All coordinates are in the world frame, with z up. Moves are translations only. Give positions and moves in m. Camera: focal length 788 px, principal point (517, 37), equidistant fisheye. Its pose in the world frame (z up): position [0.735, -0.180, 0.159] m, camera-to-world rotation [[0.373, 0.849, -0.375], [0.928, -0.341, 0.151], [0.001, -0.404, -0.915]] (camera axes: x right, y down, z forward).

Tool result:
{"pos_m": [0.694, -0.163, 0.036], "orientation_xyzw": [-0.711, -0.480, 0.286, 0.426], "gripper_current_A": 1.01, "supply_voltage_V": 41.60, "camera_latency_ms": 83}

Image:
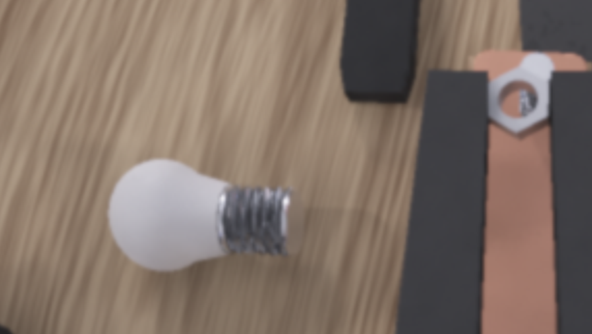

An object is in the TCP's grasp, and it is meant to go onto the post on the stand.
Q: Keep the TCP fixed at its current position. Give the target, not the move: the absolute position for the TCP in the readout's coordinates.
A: [0.694, -0.163, 0.036]

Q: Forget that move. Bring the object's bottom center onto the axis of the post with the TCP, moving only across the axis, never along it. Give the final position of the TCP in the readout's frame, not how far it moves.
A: [0.688, -0.158, 0.036]

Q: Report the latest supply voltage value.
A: 41.60 V
